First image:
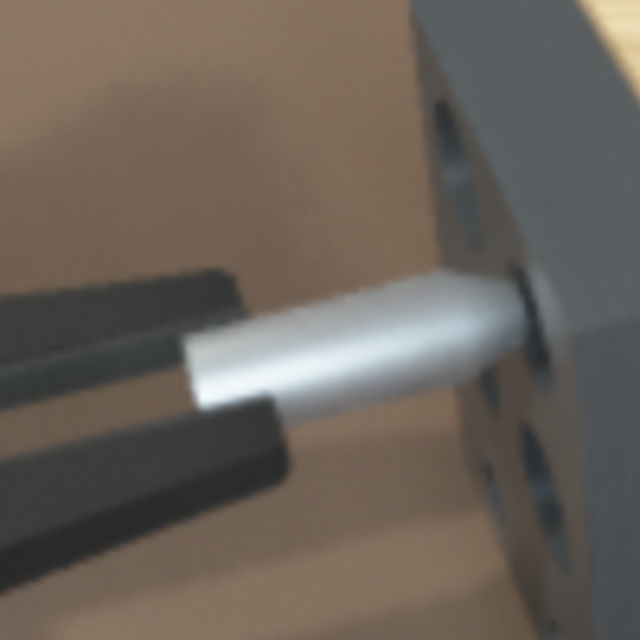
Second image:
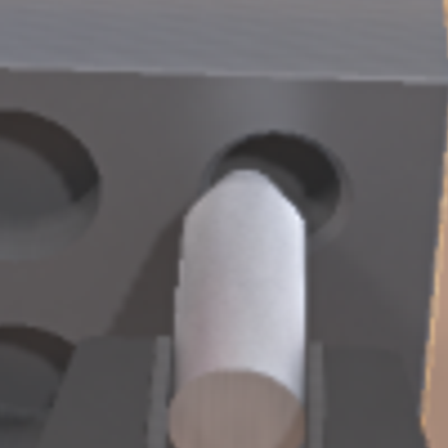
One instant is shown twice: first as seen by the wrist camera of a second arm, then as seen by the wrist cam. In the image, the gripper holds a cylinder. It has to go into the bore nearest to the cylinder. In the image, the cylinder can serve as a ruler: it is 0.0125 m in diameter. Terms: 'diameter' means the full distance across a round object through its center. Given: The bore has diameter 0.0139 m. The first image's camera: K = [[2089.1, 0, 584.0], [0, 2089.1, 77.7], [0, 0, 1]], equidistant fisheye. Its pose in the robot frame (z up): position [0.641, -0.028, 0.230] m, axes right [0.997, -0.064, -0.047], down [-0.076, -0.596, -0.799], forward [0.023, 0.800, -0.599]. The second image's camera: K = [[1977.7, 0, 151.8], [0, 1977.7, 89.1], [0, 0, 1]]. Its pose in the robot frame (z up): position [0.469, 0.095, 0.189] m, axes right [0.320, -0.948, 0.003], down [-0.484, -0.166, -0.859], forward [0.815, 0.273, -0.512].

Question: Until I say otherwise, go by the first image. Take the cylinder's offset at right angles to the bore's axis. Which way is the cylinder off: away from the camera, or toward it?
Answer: away
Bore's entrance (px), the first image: (529, 328)
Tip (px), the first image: (519, 309)
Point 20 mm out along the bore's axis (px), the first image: (353, 374)
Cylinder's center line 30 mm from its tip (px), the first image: (256, 377)
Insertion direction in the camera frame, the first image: [0.95, -0.23, 0.23]
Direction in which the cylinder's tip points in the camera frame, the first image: [0.95, -0.23, 0.23]
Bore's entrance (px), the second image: (275, 196)
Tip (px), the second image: (244, 195)
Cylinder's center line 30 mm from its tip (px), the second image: (238, 375)
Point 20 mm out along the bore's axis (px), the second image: (273, 311)
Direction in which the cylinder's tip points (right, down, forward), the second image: [0.06, -0.51, 0.86]
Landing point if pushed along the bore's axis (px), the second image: (244, 194)
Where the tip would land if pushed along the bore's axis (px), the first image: (520, 308)
